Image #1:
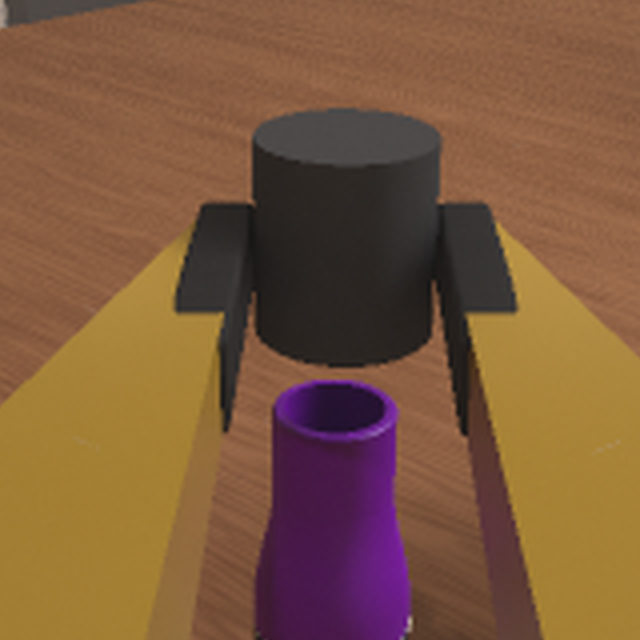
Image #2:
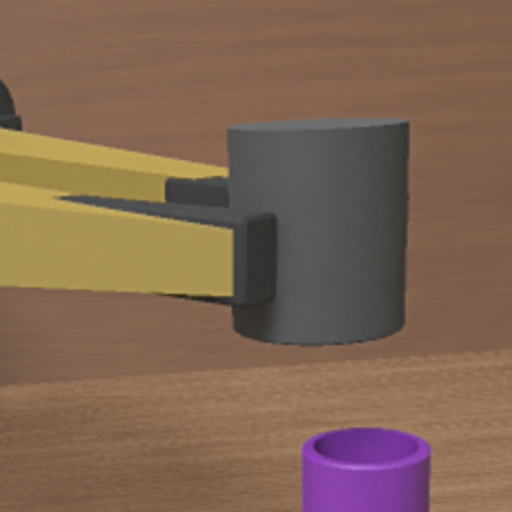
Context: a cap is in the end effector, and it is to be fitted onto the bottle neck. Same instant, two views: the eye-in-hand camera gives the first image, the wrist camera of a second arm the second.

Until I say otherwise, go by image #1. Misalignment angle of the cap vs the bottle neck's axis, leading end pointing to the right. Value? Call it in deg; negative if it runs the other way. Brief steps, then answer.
Leading end at (343, 327)
20 mm back along its center line: (346, 178)
If it were straight, that would be at (346, 178)
The difference has a component of 0.3 px to the left
At about 8.27 px/mm, that's 0.3 / 8.27 = 0.0 mm
Its tail end leans asin(0.0 / 20) = 0° that way
So: 0
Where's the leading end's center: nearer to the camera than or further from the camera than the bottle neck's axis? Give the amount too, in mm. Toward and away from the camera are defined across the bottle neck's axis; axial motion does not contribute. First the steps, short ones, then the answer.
Image #1: leading end at (343, 327), bottle neck at (334, 407)
Image #2: leading end at (317, 326), bottle neck at (365, 445)
Let g be the gap along the axis, d the offset away from image #1's camera, and s the offset to the right in image #1
s ≈ 0.9 mm
In image #1 it looks 10.0 mm out along the axis: 0.87 g + 0.49 d = 10.0
In image #2 it looks -6.4 mm across the axis (right is positive): 0.83 d - 0.55 s = -6.4
Solving: g = 15.5 mm, d = -7.1 mm
So: nearer, 7.1 mm
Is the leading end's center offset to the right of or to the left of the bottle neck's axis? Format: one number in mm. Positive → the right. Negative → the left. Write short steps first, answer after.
Leading end at (343, 327), bottle neck at (334, 407)
Gap along the axis ≈ 15.5 mm
Pushed straight on, it lands at (341, 434)
Its miss has a component of 6.8 px to the right
Scale that way ≈ 7.49 px/mm
Offset = 6.8 / 7.49 = 0.9 mm
So: 0.9
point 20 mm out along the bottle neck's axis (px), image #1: (337, 272)
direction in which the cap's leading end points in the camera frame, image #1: [0.00, 0.93, 0.37]
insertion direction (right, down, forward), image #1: [0.00, 0.93, 0.37]
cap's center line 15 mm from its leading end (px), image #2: (317, 209)
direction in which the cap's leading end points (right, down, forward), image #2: [0.04, 0.94, 0.35]
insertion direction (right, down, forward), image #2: [0.04, 0.94, 0.35]
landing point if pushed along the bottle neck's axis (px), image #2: (318, 438)
